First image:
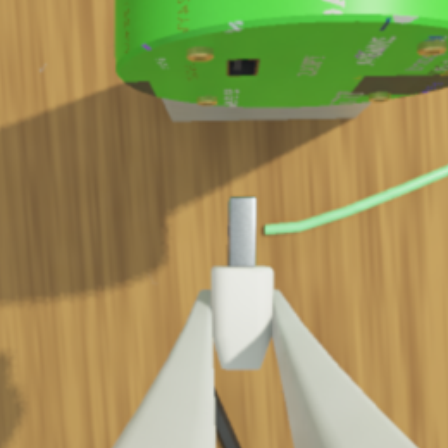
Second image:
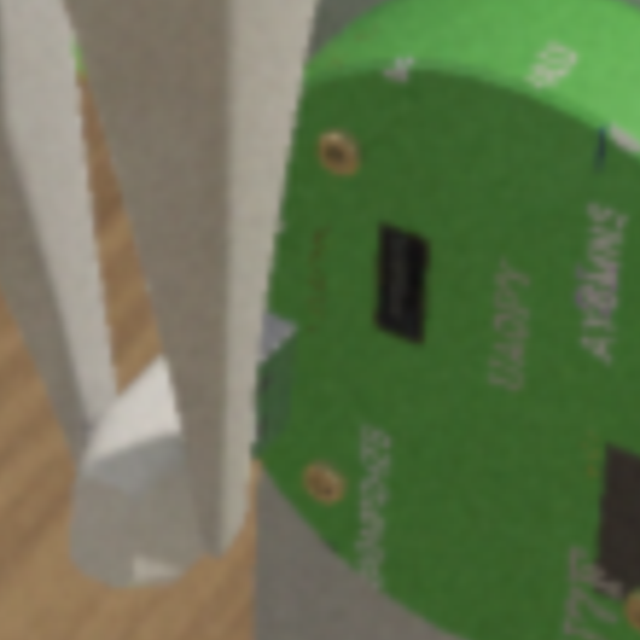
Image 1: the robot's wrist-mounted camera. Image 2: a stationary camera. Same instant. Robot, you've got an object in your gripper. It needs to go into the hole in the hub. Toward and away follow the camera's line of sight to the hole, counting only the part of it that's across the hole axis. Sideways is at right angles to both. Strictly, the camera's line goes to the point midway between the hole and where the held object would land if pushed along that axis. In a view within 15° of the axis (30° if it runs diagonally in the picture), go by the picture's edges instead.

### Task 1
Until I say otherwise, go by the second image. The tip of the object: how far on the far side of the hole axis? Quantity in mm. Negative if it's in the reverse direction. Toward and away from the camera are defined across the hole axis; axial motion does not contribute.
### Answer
-4

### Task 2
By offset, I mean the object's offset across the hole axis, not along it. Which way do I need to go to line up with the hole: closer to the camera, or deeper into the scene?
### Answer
Deeper into the scene.

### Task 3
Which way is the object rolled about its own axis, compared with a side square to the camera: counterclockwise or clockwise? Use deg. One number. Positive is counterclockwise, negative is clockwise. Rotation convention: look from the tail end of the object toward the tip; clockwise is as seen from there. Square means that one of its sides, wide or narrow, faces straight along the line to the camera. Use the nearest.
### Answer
31.0
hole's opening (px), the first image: (242, 67)
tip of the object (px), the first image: (241, 199)
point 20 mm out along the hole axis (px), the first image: (241, 179)
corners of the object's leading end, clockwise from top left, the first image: (229, 196), (256, 196), (251, 201), (227, 201)
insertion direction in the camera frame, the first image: [0.00, -1.00, -0.07]
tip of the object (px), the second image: (273, 366)
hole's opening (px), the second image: (401, 284)
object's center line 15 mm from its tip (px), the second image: (188, 449)
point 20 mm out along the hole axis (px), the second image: (295, 391)
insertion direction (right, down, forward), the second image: [0.49, -0.53, 0.69]
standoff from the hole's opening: 24 mm
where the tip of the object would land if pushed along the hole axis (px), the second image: (402, 238)
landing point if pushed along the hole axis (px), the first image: (242, 60)
